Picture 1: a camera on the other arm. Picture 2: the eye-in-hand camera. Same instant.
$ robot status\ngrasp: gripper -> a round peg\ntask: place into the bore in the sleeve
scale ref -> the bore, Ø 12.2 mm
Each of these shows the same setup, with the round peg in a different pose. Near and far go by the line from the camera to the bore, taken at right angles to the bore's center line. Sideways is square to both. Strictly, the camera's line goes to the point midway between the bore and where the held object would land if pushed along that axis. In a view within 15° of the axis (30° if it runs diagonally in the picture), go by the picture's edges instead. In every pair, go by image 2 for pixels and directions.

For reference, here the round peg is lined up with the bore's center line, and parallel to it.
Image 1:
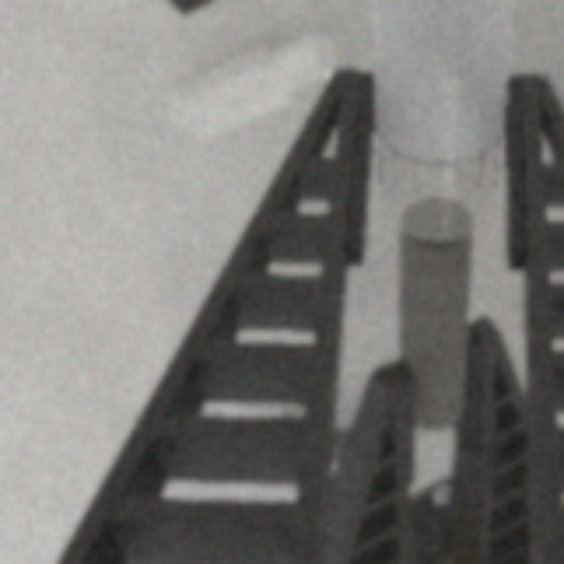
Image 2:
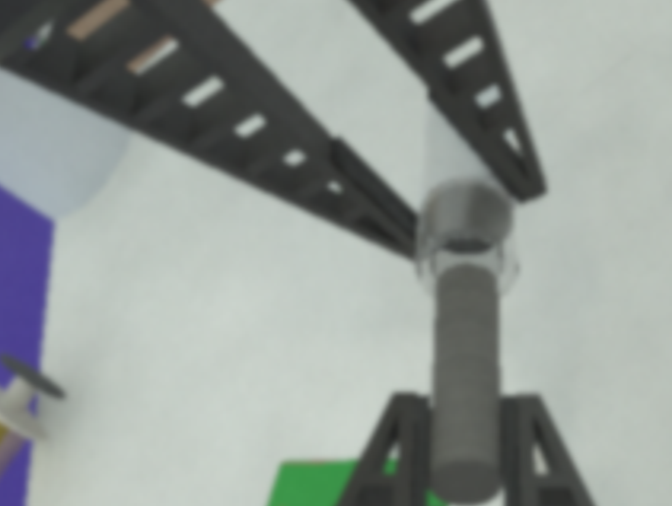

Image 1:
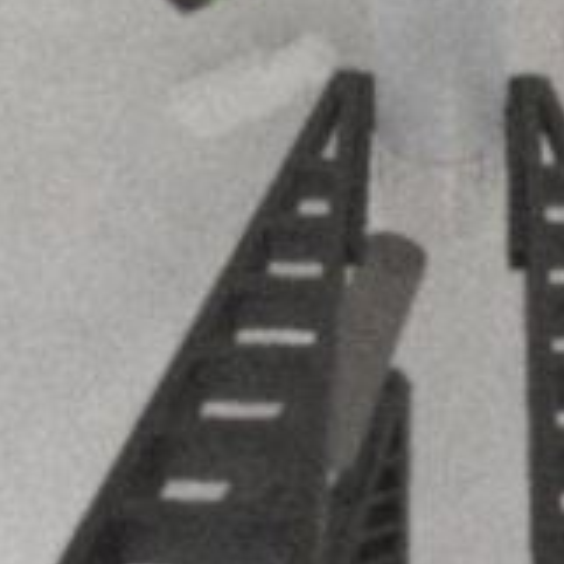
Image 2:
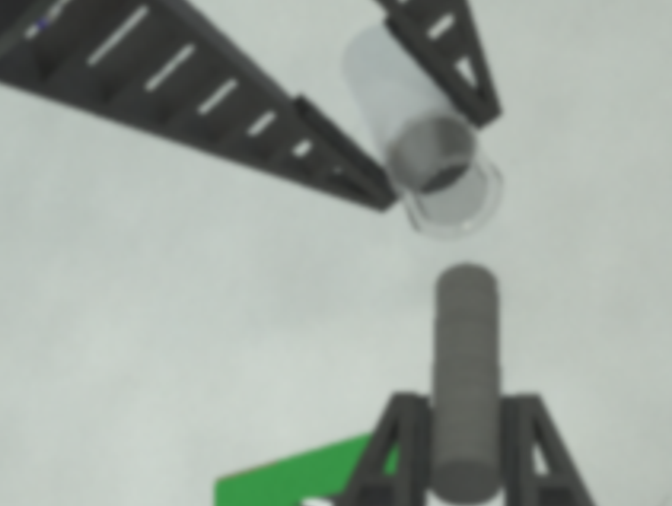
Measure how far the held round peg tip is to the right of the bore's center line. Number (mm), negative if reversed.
-5
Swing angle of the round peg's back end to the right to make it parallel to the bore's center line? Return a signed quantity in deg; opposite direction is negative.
+17
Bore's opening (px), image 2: (455, 198)

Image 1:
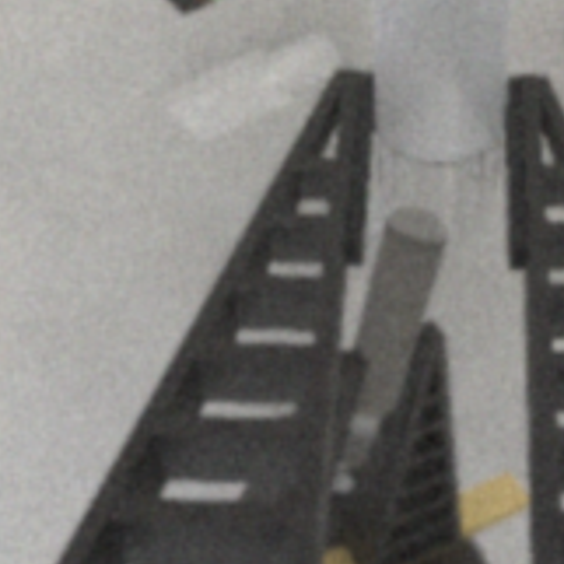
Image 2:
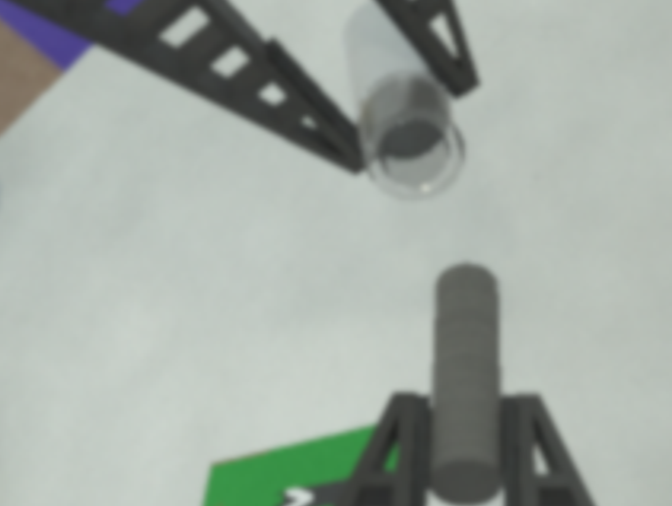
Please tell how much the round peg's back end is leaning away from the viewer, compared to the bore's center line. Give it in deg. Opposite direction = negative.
+3
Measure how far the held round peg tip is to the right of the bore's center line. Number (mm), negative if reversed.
+2
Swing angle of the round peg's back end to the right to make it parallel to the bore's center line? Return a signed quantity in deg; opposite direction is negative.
+11
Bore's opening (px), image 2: (415, 156)

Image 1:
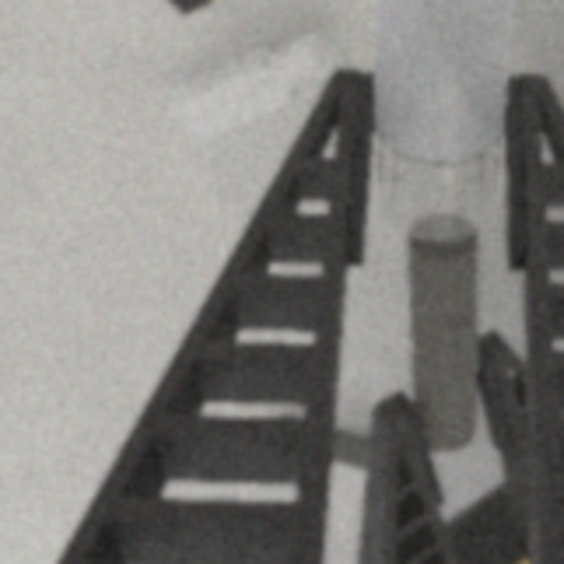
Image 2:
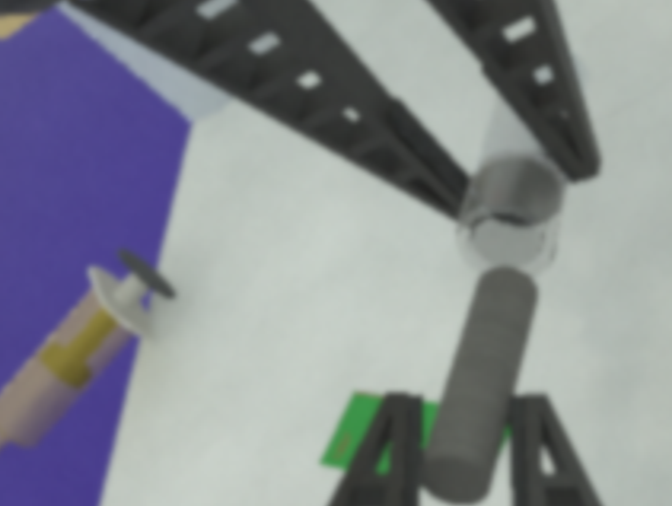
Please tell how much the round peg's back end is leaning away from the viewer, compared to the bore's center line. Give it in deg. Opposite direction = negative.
-4
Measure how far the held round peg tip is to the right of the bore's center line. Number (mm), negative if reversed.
+2
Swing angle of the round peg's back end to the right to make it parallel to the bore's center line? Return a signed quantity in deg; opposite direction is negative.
+2
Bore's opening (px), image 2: (505, 244)

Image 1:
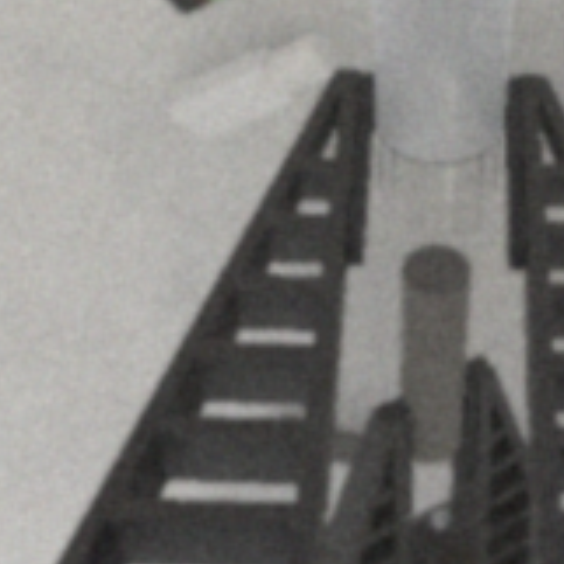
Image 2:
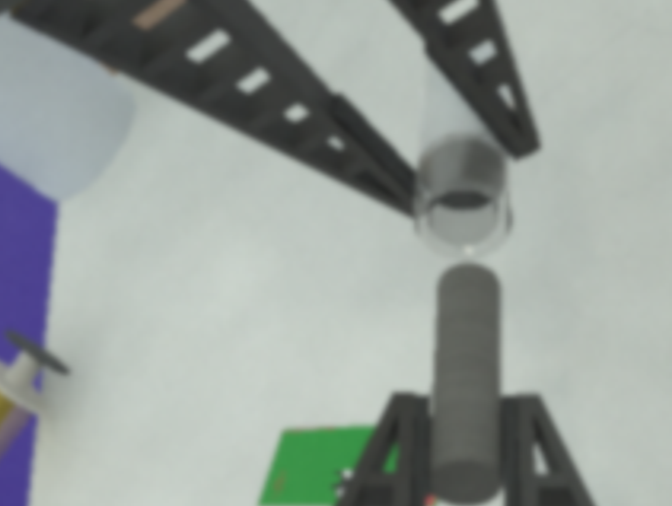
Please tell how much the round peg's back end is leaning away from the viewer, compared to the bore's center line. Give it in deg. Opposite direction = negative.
0
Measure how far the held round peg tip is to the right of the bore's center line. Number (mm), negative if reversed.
+1
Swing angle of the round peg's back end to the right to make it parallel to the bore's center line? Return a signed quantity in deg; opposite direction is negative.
+1
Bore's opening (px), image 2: (463, 221)
